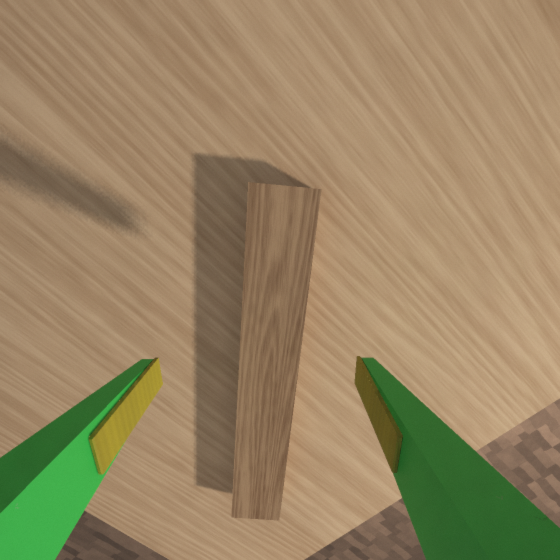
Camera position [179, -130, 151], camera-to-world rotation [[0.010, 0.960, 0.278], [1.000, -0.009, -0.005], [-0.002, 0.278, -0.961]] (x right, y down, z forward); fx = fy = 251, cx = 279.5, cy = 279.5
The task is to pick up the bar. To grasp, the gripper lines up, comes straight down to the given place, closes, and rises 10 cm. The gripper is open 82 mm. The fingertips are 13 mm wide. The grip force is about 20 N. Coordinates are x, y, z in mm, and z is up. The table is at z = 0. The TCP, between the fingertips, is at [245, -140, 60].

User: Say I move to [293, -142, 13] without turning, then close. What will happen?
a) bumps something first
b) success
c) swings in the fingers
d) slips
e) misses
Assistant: b

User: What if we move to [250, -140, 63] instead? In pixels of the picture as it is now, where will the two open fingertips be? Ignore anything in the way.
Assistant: [159, 386] and [356, 385]

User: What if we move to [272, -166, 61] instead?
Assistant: [111, 424] and [294, 423]
